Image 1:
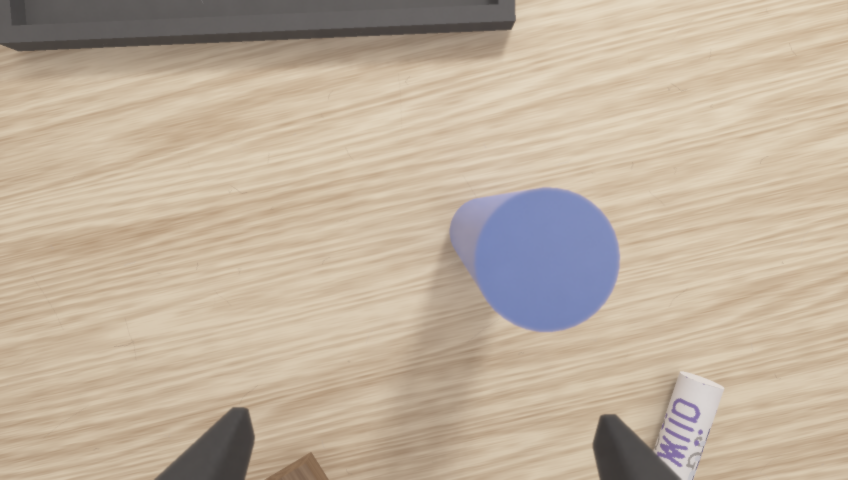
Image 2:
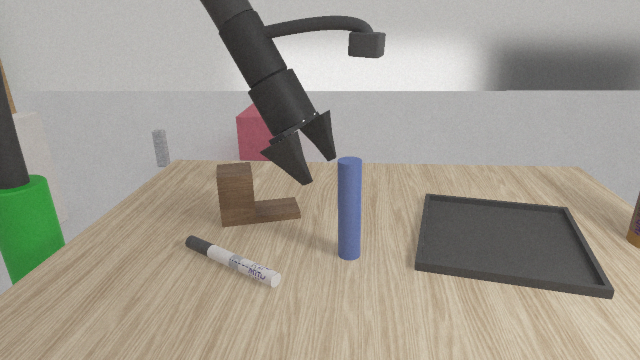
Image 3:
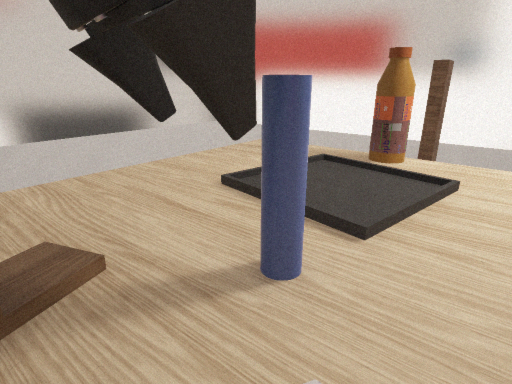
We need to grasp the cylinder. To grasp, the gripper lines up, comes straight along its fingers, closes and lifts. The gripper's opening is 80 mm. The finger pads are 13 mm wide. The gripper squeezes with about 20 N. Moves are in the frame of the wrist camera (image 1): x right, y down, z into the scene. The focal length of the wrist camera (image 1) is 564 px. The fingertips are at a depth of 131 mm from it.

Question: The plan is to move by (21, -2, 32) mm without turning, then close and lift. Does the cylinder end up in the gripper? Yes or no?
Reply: No

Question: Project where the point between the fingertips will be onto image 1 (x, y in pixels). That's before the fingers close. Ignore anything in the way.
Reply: (496, 382)

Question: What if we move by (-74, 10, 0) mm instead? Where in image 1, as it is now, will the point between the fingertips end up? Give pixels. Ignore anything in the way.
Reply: (102, 468)
